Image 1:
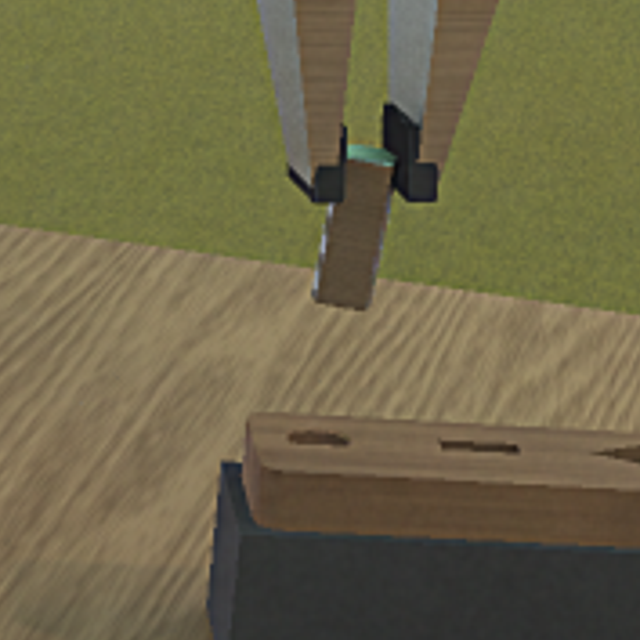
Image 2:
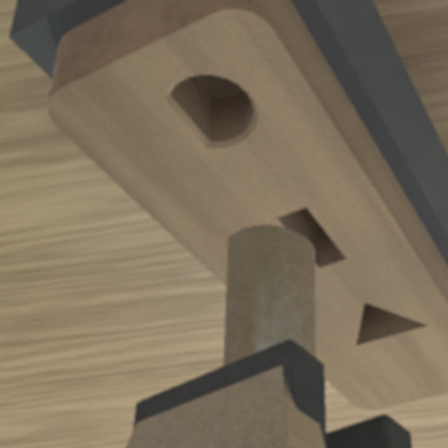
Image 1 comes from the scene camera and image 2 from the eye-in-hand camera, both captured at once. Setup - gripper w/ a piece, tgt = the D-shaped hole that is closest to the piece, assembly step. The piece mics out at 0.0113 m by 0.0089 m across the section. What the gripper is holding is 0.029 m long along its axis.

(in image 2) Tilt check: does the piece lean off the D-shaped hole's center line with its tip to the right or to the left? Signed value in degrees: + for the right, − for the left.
0
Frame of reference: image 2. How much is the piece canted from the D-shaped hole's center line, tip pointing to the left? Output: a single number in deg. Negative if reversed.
0
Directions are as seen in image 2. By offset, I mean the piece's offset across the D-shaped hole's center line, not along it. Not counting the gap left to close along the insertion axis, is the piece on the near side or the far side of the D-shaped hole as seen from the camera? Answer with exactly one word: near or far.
near
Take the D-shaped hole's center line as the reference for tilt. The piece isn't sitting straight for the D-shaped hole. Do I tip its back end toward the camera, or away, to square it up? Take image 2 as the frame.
Toward
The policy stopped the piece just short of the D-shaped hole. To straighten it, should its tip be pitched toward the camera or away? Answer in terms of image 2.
Its tip should be pitched away from the camera.
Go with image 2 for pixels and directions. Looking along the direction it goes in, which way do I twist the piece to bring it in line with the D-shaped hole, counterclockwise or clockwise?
Twist it 10° counterclockwise.
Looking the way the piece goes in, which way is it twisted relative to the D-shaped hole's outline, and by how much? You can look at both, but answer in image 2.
Clockwise, 10°
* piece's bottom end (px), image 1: (340, 302)
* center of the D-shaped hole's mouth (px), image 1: (318, 438)
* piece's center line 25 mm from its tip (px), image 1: (365, 176)
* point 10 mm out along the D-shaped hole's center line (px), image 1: (323, 386)
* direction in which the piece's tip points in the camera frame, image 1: [-0.20, 0.95, 0.25]
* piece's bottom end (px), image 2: (268, 249)
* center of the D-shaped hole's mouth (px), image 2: (210, 113)
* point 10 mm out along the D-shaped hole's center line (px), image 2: (208, 168)
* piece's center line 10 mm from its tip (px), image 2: (267, 323)
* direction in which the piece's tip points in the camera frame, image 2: [-0.02, -0.93, 0.37]
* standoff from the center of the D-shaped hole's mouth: 24.0 mm
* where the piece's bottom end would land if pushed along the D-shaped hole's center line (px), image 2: (268, 105)
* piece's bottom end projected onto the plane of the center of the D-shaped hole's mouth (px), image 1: (326, 425)
